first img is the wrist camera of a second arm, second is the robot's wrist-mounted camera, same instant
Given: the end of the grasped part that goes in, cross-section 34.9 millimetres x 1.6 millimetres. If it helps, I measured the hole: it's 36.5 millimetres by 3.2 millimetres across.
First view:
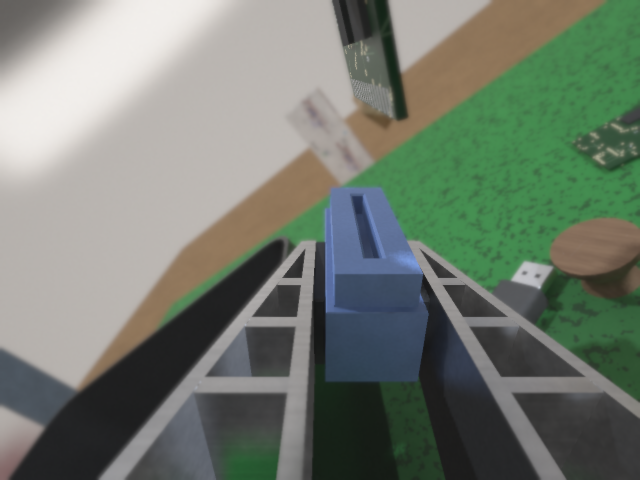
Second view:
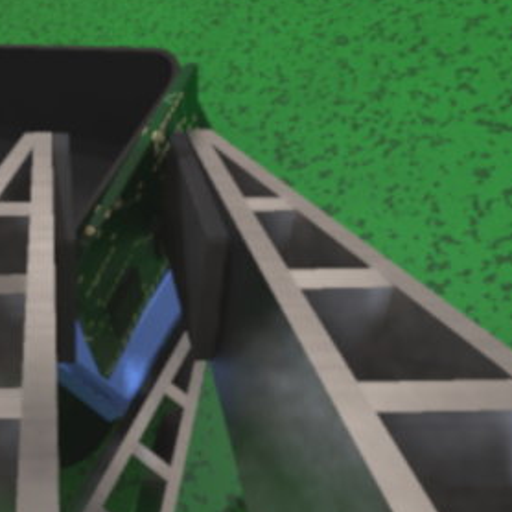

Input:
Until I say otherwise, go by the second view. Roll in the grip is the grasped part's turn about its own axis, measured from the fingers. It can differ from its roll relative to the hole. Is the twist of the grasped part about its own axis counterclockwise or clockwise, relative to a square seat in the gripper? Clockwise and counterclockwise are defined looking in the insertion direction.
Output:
Clockwise

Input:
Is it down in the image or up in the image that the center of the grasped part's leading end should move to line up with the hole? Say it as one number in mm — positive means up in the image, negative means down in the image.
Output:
8.9

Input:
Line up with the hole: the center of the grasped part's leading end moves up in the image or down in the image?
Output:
Up

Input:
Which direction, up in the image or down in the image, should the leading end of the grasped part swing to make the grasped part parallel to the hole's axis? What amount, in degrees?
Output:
Up, 7.8°

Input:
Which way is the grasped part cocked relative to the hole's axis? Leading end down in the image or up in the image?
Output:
Down

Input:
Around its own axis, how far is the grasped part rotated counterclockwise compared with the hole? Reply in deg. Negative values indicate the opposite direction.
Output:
4.3

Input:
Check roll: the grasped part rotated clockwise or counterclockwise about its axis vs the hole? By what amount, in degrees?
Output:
Counterclockwise, 4.3°

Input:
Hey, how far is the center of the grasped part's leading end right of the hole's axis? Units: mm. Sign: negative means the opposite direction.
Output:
-7.3

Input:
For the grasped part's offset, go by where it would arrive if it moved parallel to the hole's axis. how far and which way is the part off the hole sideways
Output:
7.3 mm left

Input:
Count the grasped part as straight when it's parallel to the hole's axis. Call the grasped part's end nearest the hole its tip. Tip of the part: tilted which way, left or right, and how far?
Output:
14.8° to the right
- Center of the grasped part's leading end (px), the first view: [374, 105]
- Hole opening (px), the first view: [364, 218]
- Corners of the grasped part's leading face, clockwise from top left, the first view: [354, 97], [361, 95], [409, 118], [397, 122]
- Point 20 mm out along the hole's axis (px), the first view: [369, 130]
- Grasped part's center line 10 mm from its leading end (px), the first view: [360, 40]
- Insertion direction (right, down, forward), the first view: [0.00, 0.90, 0.44]
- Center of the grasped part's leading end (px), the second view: [152, 285]
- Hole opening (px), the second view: [156, 277]
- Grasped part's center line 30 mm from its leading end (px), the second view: [140, 198]
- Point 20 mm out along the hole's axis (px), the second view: [180, 247]
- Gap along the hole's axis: 25.8 mm
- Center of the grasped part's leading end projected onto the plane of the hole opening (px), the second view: [125, 319]
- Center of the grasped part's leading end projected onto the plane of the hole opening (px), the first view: [366, 240]

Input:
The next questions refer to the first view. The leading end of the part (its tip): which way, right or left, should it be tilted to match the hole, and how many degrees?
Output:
Left, 16.2°

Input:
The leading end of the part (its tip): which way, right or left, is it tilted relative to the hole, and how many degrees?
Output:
Right, 16.2°
